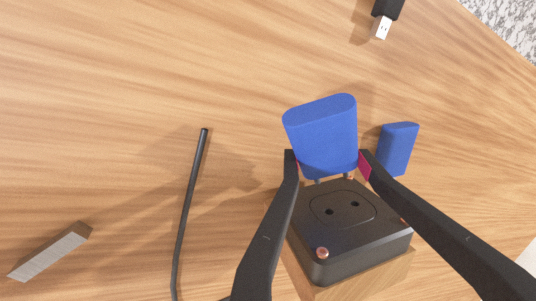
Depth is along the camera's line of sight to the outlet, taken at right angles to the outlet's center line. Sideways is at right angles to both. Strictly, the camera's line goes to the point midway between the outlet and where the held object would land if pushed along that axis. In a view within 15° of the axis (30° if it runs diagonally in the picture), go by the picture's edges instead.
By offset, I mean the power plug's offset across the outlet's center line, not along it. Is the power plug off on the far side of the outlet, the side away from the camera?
Yes
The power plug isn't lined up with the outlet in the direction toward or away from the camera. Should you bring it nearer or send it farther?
Nearer
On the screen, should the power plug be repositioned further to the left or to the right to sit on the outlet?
It should be repositioned further to the right.
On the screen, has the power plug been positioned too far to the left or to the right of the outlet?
It has been positioned too far to the left.
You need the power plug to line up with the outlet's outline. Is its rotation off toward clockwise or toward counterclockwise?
It's off toward clockwise.
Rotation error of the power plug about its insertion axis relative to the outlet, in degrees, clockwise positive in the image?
+21
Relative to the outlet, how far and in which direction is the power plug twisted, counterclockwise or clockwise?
It's twisted 21° clockwise.
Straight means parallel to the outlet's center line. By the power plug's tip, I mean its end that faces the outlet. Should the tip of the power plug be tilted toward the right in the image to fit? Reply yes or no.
no
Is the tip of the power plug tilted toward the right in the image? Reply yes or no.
yes
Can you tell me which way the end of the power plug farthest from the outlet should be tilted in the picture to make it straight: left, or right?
Right
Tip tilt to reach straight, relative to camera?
28° toward the camera.
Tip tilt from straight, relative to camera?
28° away from the camera.
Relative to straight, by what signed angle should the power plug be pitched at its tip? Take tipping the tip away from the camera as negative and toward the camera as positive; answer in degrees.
+28°
